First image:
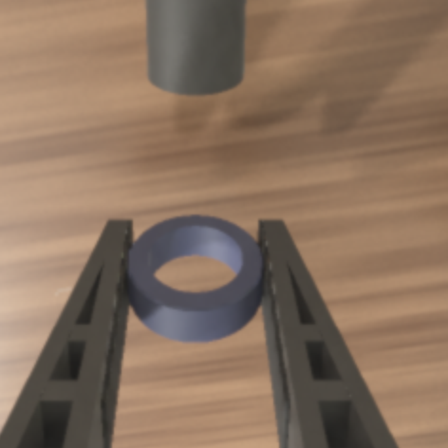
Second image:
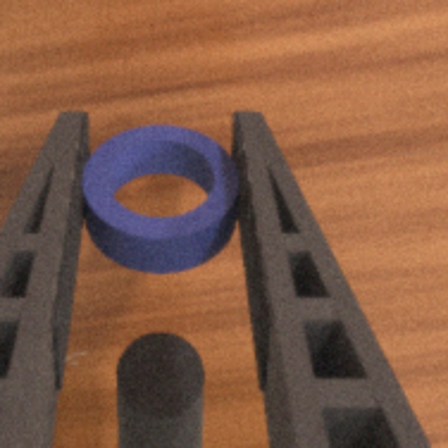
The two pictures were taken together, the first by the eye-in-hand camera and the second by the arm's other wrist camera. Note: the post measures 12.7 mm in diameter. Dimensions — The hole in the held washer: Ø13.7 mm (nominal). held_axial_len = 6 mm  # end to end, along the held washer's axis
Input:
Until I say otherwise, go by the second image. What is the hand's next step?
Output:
It's lined up and straight, so guide it straight on.
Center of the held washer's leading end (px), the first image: (195, 256)
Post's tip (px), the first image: (195, 73)
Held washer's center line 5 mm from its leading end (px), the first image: (195, 284)
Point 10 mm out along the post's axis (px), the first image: (195, 140)
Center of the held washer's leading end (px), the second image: (160, 211)
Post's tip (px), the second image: (160, 372)
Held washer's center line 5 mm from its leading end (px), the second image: (160, 180)
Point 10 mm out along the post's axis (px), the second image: (160, 320)
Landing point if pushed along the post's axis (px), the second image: (160, 373)
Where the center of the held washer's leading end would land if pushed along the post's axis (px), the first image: (195, 73)
